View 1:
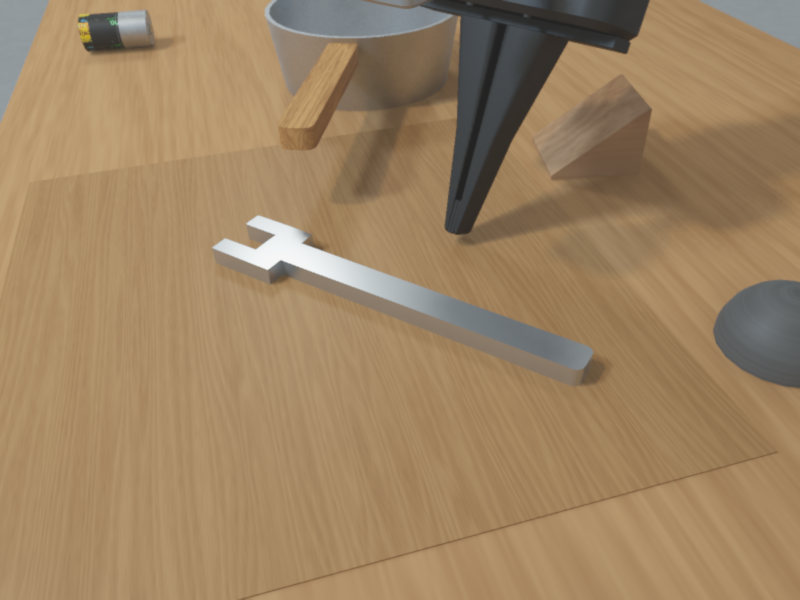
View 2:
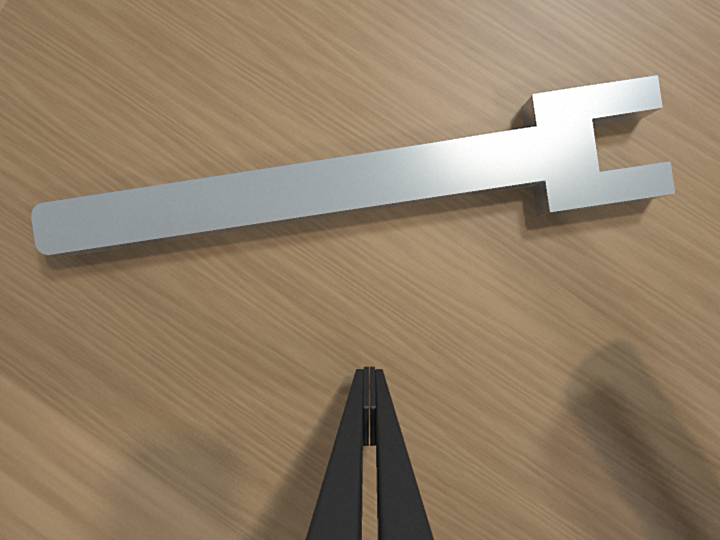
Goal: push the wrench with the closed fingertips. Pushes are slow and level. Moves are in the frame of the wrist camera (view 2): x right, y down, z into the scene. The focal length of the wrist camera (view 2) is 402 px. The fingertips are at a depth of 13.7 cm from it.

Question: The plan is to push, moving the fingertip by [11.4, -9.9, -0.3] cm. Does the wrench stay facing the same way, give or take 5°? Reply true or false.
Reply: false

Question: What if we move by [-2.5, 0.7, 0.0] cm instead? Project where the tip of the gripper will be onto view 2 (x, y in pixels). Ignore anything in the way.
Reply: [297, 405]

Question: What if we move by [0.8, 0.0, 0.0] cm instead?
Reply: [393, 384]

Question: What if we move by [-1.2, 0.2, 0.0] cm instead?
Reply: [335, 390]
